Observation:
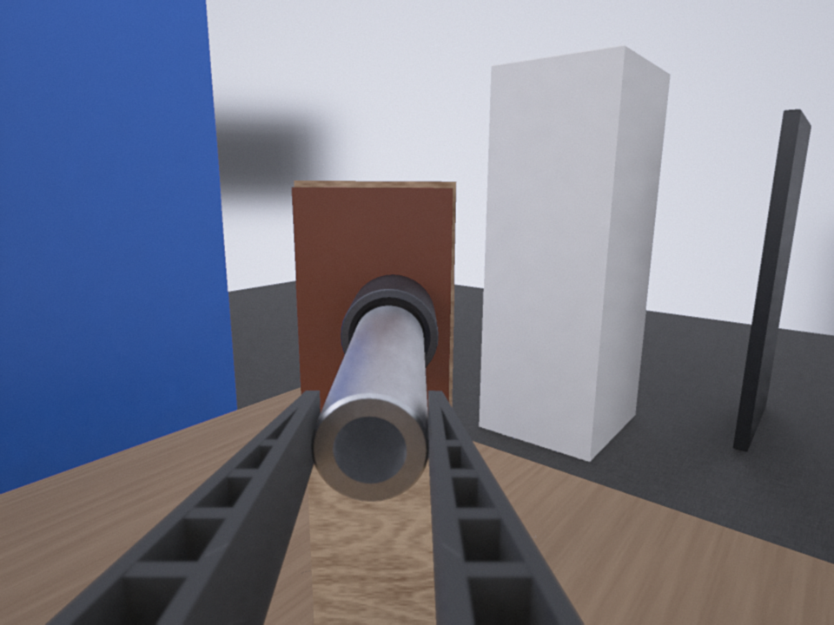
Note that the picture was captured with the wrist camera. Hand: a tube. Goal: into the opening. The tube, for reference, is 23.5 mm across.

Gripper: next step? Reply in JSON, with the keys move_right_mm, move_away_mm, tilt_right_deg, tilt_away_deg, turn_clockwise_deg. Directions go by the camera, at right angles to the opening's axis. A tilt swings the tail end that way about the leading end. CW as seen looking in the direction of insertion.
{"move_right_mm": 0.0, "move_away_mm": 0.1, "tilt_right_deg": 0, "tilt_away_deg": 0, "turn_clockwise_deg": 0}

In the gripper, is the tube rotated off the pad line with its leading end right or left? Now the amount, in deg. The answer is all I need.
0°
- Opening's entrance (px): [389, 337]
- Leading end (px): [389, 339]
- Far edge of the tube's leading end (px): [383, 371]
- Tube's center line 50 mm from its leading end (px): [379, 393]
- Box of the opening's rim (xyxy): [353, 302, 425, 371]
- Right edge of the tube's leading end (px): [422, 345]
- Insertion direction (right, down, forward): [0.00, -0.23, 0.97]
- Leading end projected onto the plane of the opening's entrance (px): [389, 337]
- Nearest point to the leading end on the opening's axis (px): [389, 339]
